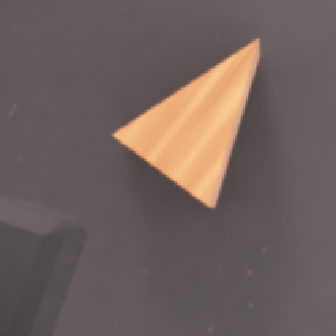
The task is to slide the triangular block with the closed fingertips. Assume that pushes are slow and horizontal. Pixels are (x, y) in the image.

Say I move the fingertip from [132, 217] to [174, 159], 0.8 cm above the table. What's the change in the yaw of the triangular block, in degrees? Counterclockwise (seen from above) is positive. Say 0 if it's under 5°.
0
